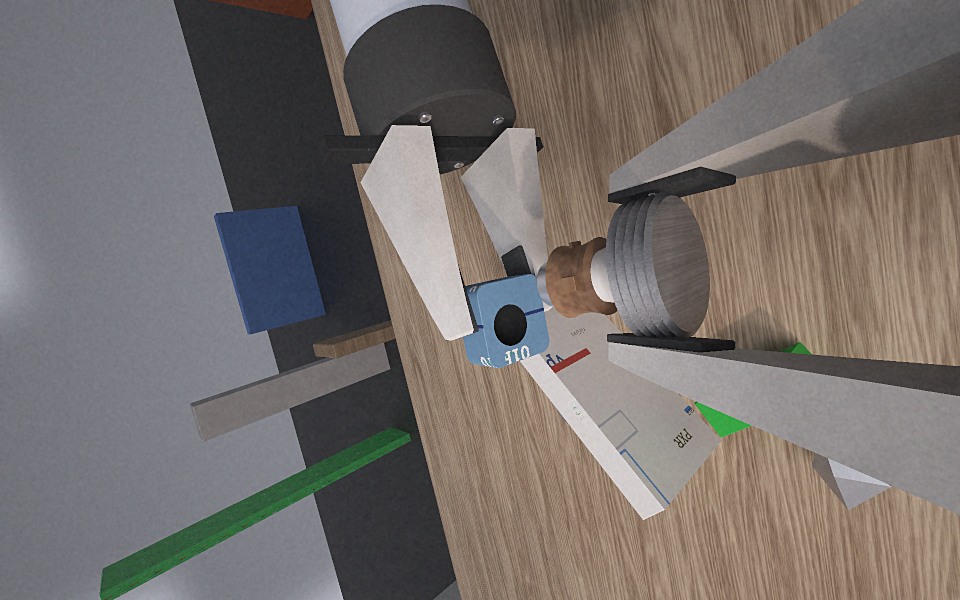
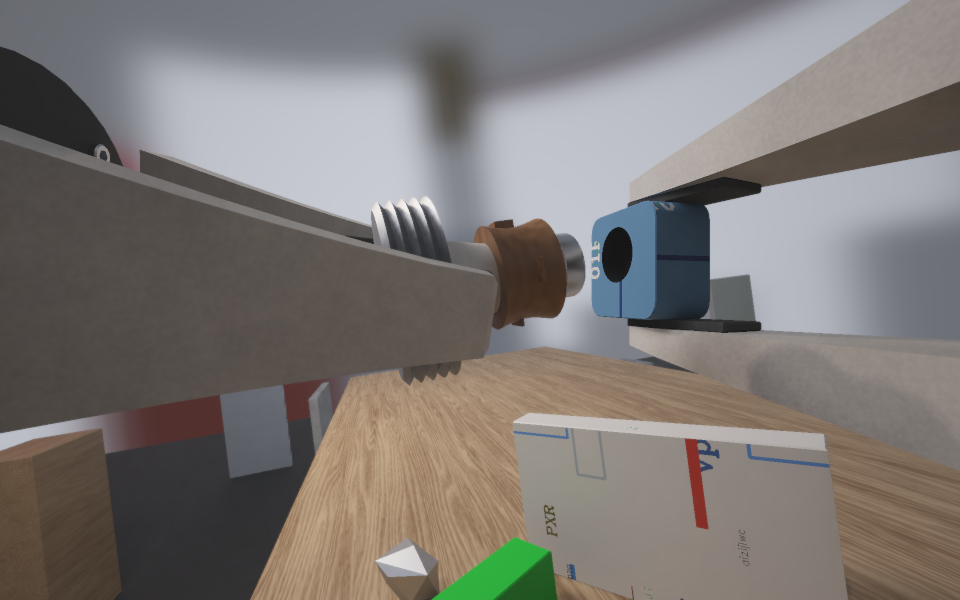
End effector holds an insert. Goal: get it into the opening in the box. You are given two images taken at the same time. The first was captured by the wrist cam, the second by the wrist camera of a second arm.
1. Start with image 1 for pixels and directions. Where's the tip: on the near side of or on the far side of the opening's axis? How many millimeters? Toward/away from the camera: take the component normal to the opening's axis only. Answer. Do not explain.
Far side, 2 mm
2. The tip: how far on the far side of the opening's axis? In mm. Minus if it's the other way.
2
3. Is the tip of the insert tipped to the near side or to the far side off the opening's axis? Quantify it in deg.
Near side, 10 degrees
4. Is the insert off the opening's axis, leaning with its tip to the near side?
Yes
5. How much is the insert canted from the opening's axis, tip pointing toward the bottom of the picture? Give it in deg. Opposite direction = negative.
4
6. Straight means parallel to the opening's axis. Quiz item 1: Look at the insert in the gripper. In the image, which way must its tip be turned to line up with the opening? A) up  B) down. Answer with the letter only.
A
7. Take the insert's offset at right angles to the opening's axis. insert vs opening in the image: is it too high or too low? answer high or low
high
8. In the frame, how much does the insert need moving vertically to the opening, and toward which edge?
14 mm, toward the bottom edge
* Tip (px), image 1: [550, 284]
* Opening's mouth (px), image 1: [510, 325]
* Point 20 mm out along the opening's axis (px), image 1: [546, 325]
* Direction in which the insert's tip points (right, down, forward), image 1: [-0.68, 0.10, 0.73]
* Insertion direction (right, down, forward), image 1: [-0.55, 0.04, 0.84]
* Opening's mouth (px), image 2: [616, 255]
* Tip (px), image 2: [569, 264]
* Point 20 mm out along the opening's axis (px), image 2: [551, 253]
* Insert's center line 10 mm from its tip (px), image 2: [532, 270]
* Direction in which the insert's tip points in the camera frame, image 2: [0.95, -0.18, 0.26]
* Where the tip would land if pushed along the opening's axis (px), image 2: [645, 266]
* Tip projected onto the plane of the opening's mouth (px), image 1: [512, 288]
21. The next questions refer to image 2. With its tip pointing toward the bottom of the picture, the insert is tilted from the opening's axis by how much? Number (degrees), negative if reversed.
-10
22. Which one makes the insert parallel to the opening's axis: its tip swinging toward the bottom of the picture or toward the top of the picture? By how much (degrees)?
Down, 10 degrees
